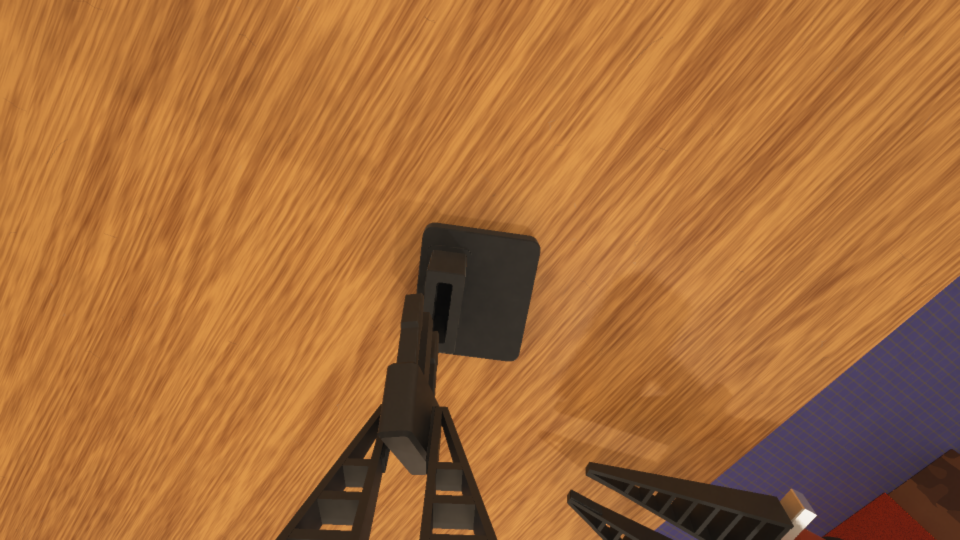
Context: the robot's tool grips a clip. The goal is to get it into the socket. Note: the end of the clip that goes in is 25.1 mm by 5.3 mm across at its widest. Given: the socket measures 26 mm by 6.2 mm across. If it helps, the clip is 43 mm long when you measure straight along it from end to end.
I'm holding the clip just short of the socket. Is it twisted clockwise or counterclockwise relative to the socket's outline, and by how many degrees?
Counterclockwise, 17 degrees.
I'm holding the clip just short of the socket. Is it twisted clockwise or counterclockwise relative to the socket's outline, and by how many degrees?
Counterclockwise, 17 degrees.
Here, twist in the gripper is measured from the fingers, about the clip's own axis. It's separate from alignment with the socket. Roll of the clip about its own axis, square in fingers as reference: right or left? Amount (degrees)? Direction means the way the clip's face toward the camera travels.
Left, 12 deg
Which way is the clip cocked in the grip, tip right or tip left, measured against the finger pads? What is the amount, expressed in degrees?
Left, 1 deg
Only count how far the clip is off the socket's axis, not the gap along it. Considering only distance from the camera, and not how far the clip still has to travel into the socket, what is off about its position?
It is too close to the camera
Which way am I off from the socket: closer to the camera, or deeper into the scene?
Closer to the camera.
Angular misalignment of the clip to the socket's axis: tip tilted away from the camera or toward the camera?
Toward
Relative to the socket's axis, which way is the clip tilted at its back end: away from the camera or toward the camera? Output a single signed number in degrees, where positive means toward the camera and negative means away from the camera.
-27
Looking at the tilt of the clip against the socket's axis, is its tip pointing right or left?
Left
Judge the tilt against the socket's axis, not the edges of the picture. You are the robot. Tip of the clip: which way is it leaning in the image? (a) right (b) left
b
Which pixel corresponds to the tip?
(423, 316)
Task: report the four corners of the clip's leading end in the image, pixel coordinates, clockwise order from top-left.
(404, 294), (422, 292), (439, 335), (423, 336)
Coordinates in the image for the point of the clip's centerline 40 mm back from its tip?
(410, 446)
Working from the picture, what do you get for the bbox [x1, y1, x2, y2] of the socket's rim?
[429, 281, 453, 343]
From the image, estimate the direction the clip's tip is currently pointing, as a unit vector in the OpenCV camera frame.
[0.00, -0.74, 0.67]
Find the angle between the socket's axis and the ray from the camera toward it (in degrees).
27 deg
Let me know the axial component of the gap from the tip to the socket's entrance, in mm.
29 mm
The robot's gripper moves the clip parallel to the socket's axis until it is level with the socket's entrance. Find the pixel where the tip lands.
(431, 281)
